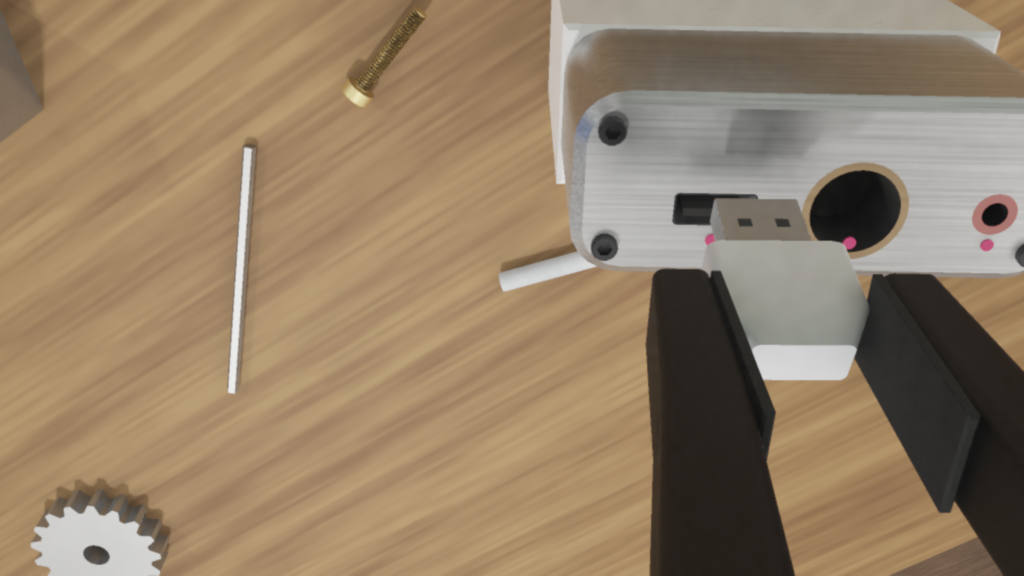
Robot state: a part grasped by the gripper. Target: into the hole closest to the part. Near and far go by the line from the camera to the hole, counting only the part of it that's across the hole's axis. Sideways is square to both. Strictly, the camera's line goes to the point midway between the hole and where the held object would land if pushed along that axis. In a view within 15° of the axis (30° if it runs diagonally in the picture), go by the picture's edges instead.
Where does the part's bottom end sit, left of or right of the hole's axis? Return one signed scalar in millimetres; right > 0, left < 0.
5.0
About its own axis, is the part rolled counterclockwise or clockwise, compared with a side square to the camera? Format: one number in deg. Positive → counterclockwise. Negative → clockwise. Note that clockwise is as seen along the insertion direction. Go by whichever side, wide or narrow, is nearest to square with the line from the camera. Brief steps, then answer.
Across its tip, its midline runs from (711, 209) to (794, 210)
Square to the camera, that would run from (712, 222) to (794, 197)
So it's rolled about 24° clockwise
So: -24
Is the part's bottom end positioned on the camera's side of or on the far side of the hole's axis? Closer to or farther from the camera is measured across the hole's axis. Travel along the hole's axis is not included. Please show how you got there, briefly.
Tip at (752, 210), hole at (714, 209)
Gap along the axis ≈ 9.5 mm
Pushed straight in, it lands at (740, 184)
Its miss has a component of 12.3 px towards the camera
Scale that way ≈ 5.8 px/mm
Offset = 12.3 / 5.8 = 2.1 mm
So: Camera's side
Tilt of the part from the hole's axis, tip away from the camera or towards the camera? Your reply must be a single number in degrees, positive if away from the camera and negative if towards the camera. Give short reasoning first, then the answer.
If it were straight, the part would be seen about 28° from end-on
It's seen about 40° from end-on
Its rear end leans 40 - 28 = 12° away from the camera, so its tip points towards the camera
So: -12
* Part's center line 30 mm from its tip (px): (799, 361)
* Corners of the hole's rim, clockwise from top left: (676, 194), (756, 195), (752, 224), (673, 222)
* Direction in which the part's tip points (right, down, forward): [-0.01, -0.68, 0.73]
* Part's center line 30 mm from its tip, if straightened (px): (805, 314)
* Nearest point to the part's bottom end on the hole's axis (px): (726, 236)
